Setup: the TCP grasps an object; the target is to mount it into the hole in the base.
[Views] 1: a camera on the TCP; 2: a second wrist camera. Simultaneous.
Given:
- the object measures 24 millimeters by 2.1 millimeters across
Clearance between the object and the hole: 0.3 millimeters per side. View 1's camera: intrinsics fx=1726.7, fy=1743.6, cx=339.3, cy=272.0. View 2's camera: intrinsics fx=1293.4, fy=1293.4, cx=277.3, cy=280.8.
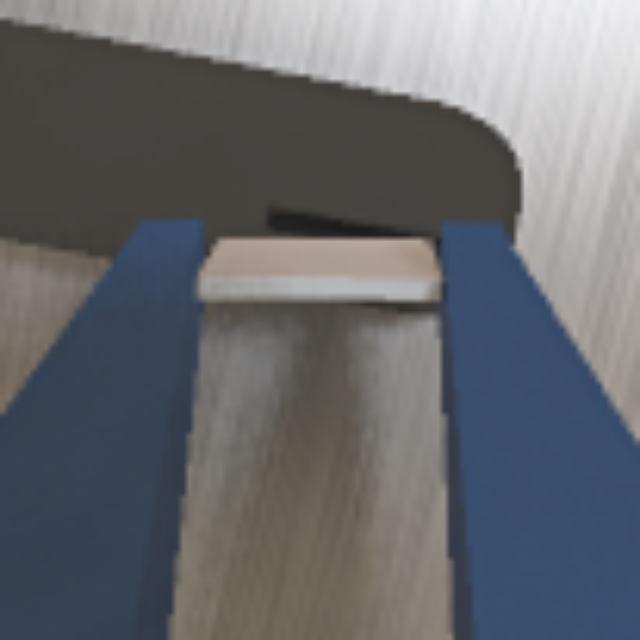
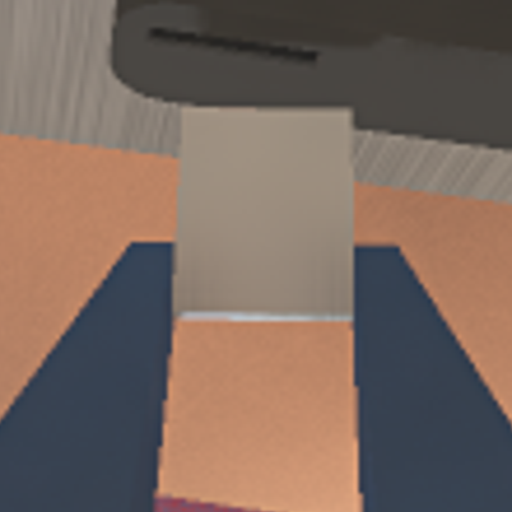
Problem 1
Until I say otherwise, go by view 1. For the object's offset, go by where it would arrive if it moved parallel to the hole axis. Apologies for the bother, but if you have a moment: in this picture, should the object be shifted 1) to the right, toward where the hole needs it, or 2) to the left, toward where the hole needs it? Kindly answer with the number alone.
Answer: 1
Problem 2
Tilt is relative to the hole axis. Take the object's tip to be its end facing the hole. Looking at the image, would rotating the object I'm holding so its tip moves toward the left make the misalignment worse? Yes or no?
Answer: No
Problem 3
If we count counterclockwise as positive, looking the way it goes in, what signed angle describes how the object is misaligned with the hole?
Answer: 10°
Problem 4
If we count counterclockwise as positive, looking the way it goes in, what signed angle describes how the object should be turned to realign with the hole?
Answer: -10°
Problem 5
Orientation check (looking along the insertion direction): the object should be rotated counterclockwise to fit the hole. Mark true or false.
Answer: False
